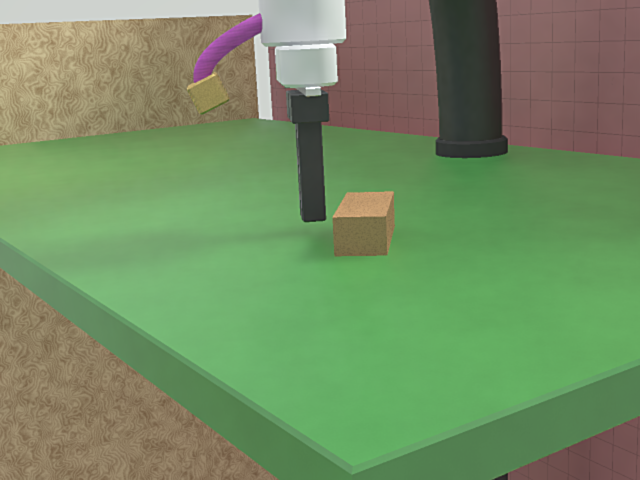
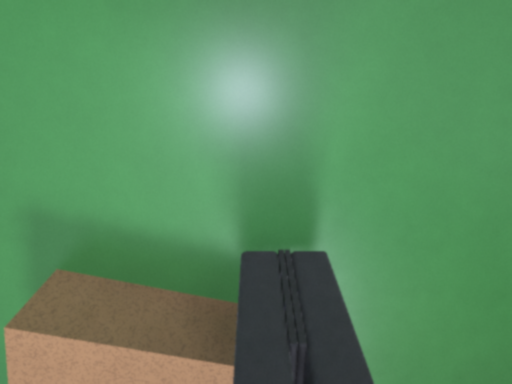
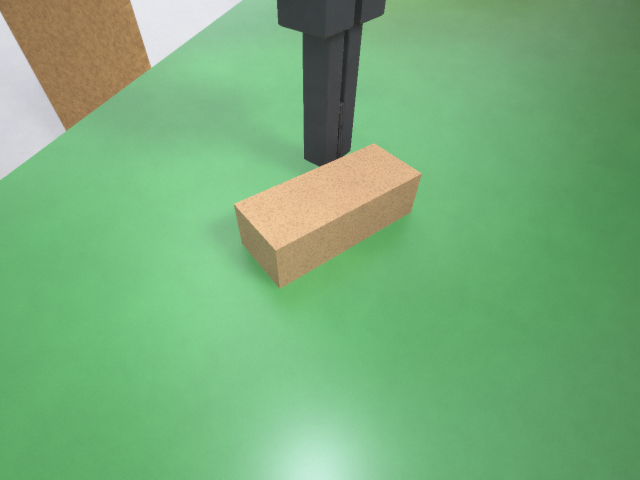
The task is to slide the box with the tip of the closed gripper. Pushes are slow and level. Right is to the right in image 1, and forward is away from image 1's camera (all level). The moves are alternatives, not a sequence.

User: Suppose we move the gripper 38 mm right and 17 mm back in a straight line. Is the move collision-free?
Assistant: No

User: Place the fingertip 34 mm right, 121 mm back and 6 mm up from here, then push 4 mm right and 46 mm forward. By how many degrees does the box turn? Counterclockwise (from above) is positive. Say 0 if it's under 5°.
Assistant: 0

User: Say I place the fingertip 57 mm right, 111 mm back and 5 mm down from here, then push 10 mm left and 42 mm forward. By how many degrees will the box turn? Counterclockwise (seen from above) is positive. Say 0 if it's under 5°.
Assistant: 0

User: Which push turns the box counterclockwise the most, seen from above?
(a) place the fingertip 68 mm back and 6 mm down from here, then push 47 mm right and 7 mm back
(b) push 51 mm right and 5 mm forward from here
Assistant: (a)

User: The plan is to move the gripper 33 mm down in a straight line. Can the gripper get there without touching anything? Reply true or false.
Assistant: false

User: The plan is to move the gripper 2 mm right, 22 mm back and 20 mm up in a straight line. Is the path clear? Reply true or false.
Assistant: true
